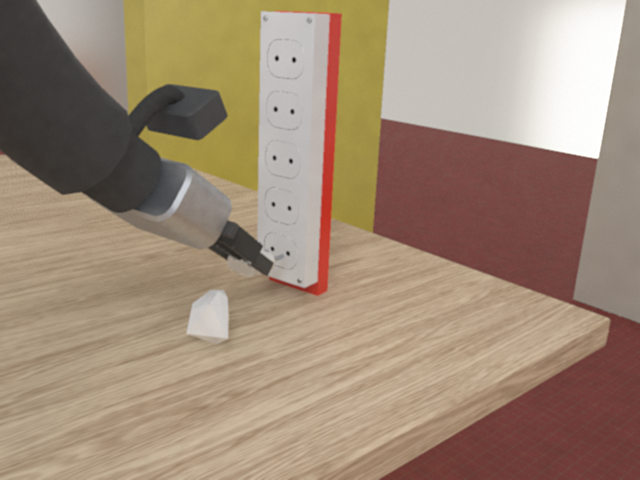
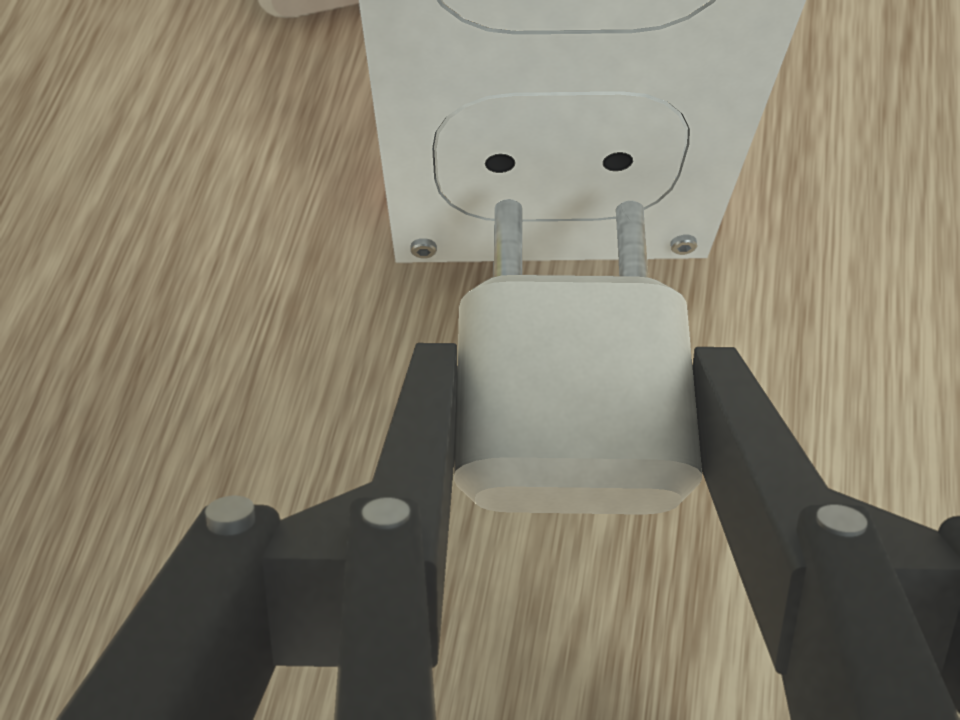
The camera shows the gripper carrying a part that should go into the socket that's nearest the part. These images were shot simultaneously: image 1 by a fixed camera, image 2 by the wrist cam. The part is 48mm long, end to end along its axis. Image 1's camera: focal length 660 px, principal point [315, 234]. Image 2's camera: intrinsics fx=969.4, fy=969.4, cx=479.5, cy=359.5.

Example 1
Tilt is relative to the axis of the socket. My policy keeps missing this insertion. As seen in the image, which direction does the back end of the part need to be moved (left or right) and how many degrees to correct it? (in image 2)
Right, 2 degrees
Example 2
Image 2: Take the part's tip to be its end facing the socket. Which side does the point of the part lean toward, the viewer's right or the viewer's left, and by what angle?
The viewer's right, 2°
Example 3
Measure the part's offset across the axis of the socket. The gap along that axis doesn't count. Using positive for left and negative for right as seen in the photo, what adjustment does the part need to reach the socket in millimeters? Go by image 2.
+1 mm
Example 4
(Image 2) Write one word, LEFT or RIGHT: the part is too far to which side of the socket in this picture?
RIGHT
